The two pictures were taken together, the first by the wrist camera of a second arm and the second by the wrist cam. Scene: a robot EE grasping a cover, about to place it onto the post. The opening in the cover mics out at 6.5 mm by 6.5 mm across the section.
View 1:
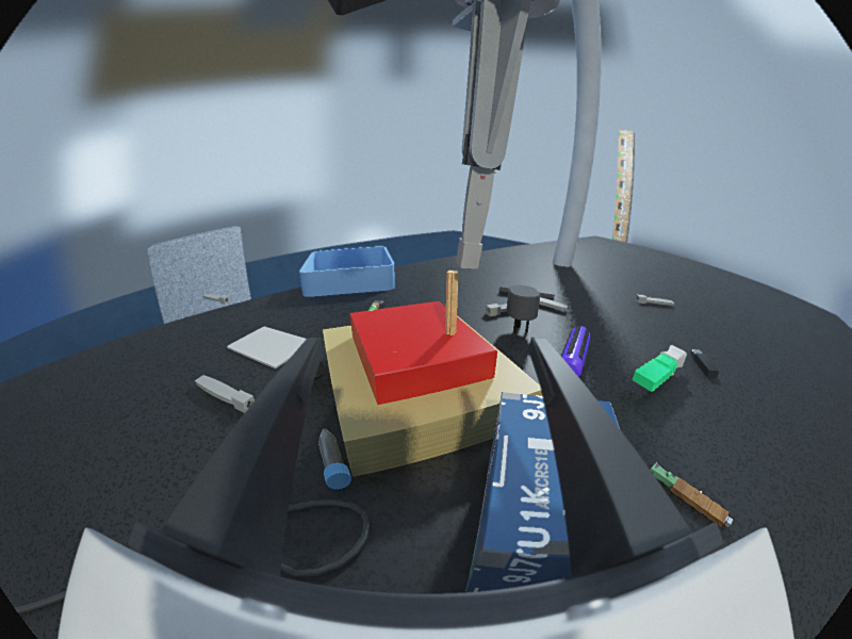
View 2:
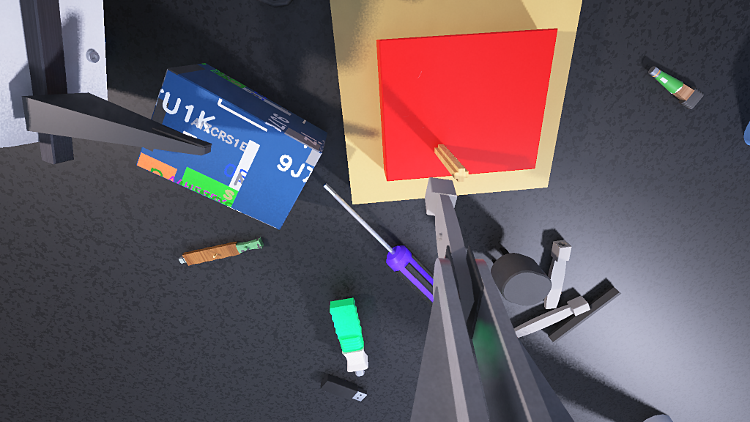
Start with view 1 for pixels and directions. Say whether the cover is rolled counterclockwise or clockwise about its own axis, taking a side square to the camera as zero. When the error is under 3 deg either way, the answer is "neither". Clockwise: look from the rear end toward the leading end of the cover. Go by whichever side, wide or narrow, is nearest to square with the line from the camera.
counterclockwise

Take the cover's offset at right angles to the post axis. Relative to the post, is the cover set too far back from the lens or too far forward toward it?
Too far forward toward the lens, 9 mm.

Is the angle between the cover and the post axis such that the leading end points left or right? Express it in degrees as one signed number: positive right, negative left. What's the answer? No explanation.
-7

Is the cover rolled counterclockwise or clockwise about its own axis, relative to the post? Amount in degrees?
clockwise, 10 deg

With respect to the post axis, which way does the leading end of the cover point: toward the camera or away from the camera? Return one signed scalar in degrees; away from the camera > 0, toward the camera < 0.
6

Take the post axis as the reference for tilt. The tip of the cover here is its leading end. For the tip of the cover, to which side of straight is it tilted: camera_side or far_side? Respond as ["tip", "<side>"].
["tip", "far_side"]

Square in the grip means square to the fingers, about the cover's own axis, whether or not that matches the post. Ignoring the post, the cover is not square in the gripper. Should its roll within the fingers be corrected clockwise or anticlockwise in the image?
Anticlockwise

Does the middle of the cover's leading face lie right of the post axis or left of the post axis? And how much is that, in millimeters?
right, 8 mm

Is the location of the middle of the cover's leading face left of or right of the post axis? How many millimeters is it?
right, 8 mm

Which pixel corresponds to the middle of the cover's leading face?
[466, 265]

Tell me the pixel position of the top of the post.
[452, 271]

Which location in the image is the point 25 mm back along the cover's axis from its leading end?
[474, 221]

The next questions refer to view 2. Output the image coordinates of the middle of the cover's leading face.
[438, 189]

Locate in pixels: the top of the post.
[461, 175]

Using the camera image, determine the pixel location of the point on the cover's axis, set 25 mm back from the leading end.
[444, 220]

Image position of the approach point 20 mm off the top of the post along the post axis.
[476, 193]

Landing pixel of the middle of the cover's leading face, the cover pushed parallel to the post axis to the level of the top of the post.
[435, 183]

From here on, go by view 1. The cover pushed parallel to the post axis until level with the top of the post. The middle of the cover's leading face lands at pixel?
[466, 276]
